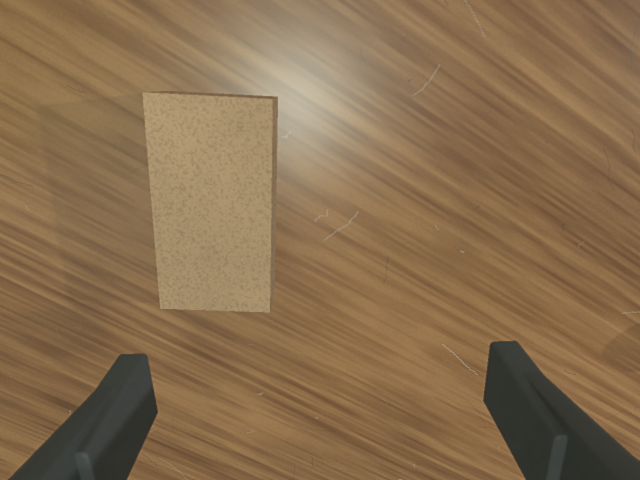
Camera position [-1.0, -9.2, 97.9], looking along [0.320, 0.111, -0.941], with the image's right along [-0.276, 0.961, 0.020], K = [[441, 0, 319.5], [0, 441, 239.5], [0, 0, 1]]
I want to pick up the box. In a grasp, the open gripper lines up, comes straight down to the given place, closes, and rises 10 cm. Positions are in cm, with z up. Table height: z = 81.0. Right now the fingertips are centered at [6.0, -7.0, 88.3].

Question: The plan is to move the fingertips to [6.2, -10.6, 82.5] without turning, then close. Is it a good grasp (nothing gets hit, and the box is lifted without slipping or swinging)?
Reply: Yes

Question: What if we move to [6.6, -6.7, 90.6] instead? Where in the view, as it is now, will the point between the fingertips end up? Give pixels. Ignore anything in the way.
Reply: [324, 470]

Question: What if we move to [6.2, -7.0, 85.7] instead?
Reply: [316, 333]

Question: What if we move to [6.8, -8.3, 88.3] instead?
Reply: [262, 393]

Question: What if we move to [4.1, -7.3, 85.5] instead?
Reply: [325, 269]

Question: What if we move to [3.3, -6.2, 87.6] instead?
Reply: [377, 284]

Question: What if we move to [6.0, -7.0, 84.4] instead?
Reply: [317, 309]

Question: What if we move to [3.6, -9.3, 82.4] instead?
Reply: [272, 208]

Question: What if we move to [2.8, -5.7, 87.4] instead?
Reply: [400, 268]
